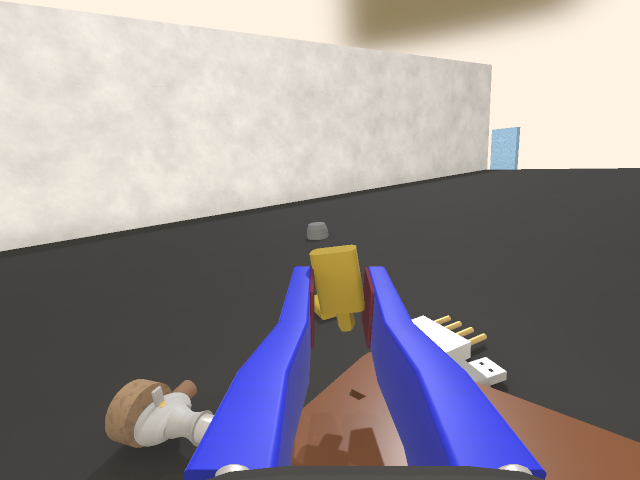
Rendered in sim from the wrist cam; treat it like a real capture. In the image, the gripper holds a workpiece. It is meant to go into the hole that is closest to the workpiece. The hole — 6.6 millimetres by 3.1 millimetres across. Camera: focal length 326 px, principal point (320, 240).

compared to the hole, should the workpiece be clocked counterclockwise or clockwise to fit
clockwise

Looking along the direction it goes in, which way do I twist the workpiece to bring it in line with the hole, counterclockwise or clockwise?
Twist it 30° clockwise.

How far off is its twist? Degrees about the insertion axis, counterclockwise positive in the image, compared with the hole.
+30

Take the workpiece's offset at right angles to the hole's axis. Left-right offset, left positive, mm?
2 mm

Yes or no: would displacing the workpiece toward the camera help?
Yes

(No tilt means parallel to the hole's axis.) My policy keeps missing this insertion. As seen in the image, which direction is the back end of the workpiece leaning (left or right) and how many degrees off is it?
Left, 5 degrees

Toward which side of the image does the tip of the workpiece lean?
Right
